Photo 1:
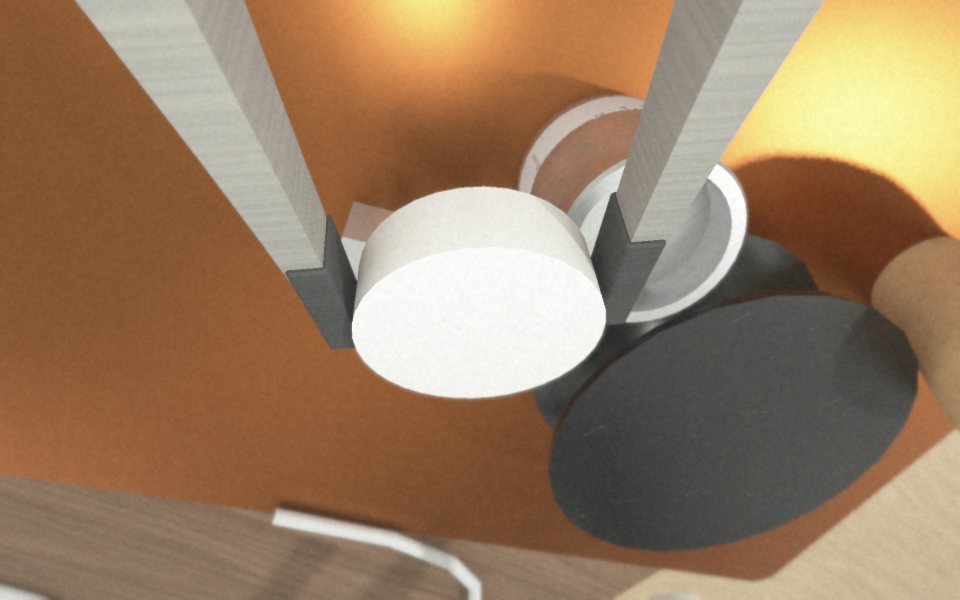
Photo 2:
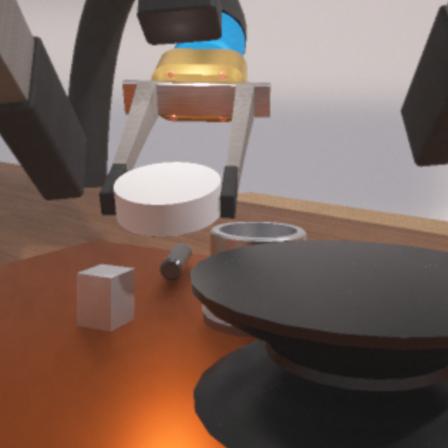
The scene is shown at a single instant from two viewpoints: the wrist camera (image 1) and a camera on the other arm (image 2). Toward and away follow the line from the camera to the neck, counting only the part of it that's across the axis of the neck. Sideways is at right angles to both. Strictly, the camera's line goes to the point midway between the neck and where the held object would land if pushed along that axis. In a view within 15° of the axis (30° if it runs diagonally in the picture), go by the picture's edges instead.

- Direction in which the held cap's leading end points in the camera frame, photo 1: [-0.07, -0.77, 0.63]
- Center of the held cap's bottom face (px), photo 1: (475, 278)
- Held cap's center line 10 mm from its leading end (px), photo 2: (168, 193)
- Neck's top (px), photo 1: (652, 246)
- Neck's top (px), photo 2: (258, 229)
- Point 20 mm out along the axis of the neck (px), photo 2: (259, 189)
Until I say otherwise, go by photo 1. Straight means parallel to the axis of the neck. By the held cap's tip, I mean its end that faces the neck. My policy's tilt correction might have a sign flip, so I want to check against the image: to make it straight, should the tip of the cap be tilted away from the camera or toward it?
The tip should be tilted away from the camera.
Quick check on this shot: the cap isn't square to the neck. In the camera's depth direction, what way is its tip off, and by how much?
Toward the camera, 15°
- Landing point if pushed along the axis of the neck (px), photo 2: (169, 227)
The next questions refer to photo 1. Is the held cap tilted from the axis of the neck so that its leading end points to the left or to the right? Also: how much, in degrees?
9° right
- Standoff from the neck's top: 8 mm
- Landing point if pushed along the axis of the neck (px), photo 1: (472, 261)
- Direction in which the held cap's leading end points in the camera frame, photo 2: [0.02, 0.94, 0.33]
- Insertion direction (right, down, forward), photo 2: [-0.02, 1.00, 0.04]
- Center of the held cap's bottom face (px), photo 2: (169, 212)
